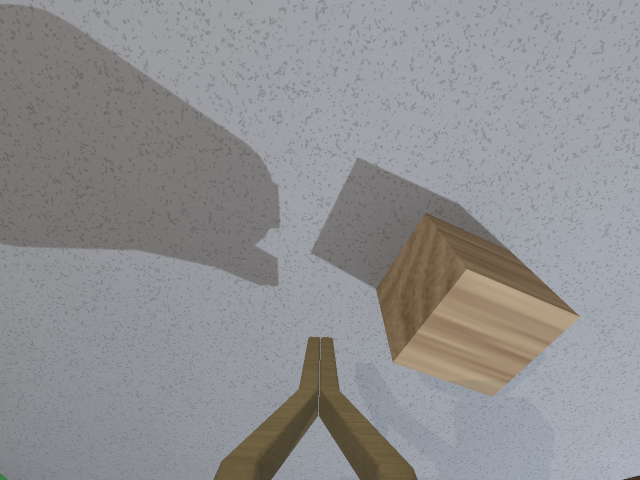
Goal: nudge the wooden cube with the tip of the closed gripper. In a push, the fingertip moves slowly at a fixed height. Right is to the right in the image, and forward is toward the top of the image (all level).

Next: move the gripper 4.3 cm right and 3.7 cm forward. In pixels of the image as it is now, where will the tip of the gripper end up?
(441, 278)

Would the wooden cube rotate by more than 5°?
Yes.

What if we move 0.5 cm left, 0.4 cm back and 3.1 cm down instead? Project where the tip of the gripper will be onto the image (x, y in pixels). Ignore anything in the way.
(311, 309)
